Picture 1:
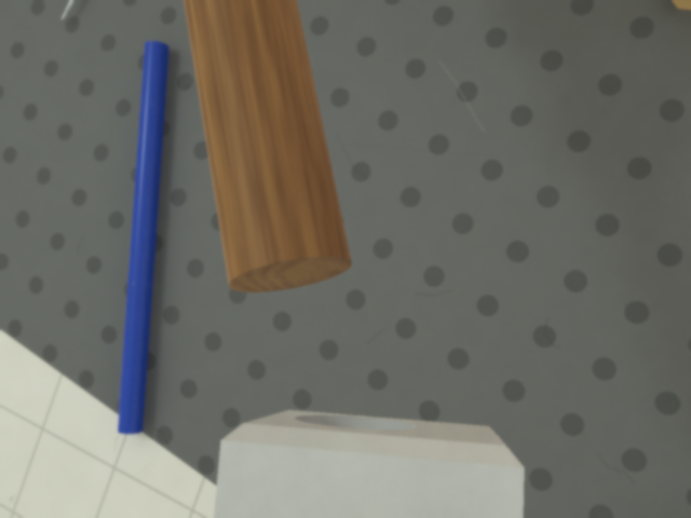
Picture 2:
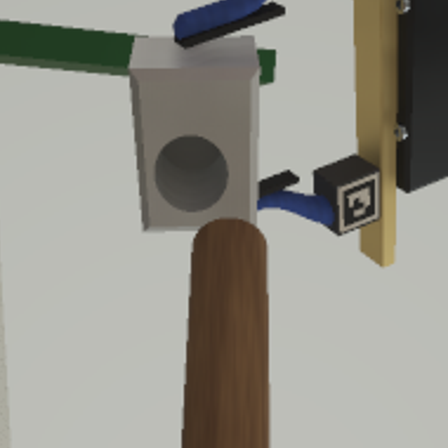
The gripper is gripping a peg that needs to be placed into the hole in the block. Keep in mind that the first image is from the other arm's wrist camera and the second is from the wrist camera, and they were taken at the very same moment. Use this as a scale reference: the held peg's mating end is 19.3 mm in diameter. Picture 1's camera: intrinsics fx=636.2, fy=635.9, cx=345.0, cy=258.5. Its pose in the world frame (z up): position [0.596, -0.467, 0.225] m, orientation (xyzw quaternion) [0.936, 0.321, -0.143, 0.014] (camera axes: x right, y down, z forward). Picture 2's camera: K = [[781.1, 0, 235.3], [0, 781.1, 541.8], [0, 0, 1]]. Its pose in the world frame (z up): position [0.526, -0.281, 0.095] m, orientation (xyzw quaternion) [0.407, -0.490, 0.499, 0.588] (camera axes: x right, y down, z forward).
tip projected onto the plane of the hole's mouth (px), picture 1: (279, 421)
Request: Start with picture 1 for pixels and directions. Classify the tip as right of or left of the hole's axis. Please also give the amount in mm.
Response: 11.7 mm left
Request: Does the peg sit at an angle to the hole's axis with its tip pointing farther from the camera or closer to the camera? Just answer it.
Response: closer
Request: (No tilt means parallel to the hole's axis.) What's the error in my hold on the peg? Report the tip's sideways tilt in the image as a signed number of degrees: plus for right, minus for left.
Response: 15°
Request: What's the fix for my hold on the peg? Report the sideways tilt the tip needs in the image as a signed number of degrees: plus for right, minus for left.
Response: -15°
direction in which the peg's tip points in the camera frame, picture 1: [0.20, 0.95, -0.24]
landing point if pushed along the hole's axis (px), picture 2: (227, 212)
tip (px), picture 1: (291, 275)
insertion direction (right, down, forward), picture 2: [-0.04, -0.72, 0.70]
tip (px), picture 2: (229, 249)
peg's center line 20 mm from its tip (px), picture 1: (269, 158)
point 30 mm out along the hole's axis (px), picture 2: (190, 223)
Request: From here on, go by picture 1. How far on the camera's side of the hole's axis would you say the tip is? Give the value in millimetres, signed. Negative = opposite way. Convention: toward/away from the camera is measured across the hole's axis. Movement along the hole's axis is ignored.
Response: 7.4
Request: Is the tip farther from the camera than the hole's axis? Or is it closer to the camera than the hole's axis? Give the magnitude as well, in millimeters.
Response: 7.4 mm closer
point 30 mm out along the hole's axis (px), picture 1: (366, 240)
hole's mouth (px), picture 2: (191, 174)
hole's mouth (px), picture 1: (354, 421)
